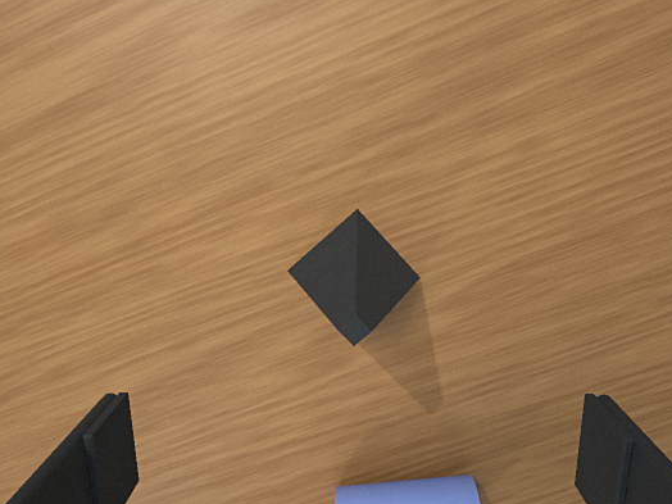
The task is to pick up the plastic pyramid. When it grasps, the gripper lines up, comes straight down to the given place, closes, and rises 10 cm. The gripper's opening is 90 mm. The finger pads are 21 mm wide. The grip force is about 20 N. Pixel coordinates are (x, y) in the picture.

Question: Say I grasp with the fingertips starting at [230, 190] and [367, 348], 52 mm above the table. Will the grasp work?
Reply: Yes.
